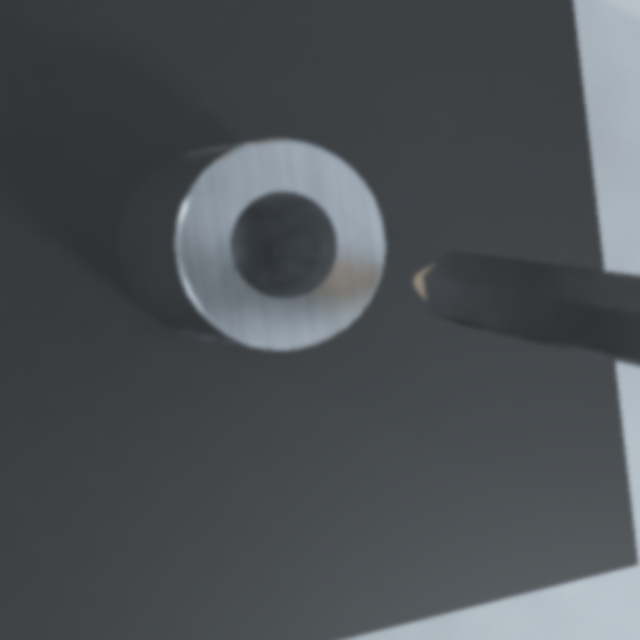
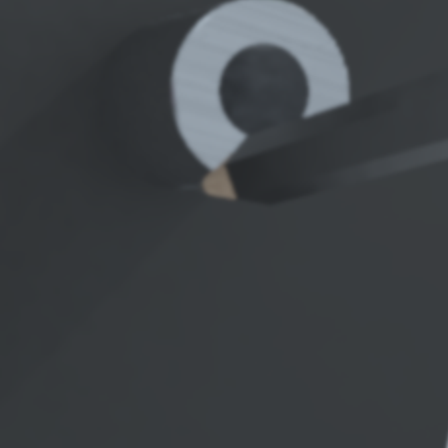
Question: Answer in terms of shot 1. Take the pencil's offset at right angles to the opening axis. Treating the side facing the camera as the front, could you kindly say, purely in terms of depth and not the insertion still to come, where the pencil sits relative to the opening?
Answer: Behind it
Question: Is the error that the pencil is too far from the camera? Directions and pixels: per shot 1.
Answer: Yes
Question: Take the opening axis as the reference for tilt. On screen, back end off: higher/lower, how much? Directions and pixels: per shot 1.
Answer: Lower, 2°
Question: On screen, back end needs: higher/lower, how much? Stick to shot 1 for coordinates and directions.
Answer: Higher, 2°
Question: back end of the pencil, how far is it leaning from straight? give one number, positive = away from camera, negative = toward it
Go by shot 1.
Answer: -6°
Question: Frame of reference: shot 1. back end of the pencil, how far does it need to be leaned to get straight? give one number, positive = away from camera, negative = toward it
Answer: +6°
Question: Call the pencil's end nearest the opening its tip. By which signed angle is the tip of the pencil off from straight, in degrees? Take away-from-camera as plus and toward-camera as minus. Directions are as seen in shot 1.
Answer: +6°
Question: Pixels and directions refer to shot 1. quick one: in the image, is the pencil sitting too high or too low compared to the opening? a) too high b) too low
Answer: b
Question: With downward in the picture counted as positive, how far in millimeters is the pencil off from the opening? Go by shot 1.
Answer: +4.4 mm
